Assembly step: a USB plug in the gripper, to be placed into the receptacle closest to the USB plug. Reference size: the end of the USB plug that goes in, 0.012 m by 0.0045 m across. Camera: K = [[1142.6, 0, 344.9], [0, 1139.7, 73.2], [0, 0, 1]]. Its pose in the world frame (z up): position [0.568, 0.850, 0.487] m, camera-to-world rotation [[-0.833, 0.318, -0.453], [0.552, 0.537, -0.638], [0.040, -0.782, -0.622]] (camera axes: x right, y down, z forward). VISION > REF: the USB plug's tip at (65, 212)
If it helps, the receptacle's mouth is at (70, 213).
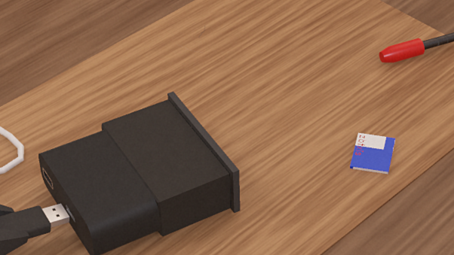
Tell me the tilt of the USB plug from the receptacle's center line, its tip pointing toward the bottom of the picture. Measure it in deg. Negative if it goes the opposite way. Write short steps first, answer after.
Tip at (65, 212)
30 mm back along its center line: (13, 227)
If it were straight, that would be at (13, 233)
The difference has a component of 5.1 px toward the top of the picture
At about 1.81 px/mm, that's 5.1 / 1.81 = 2.8 mm
Its back end leans asin(2.8 / 30) = 5° that way, so its tip points toward the bottom of the picture
Answer: 5

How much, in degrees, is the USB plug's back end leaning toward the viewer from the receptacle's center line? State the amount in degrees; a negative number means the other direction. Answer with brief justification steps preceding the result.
If it were straight, the USB plug would be seen about 78° from end-on
It's seen about 71° from end-on
Its back end leans 78 - 71 = 7° toward the viewer, so its tip points away from the viewer
Answer: 7

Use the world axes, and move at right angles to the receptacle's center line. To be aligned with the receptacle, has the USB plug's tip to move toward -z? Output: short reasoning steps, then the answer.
Move toward the bottom of the picture ≈ 1.2 mm, along [0.00, 0.72, -0.70]
Move away from the viewer ≈ 3.1 mm, along [0.00, -0.70, -0.72]
z: 1.2 × -0.7 + 3.1 × -0.72 = -3.1 mm
Answer: yes

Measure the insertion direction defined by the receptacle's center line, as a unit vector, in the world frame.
[-1.00, 0.00, 0.00]

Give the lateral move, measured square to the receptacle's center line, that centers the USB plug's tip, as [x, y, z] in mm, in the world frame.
[0.0, -1.3, -3.1]
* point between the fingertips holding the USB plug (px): (20, 224)
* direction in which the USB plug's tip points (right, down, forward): [0.81, -0.21, 0.55]
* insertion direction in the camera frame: [0.83, -0.32, 0.45]
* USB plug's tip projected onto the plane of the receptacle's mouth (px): (70, 210)
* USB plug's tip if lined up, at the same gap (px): (65, 215)
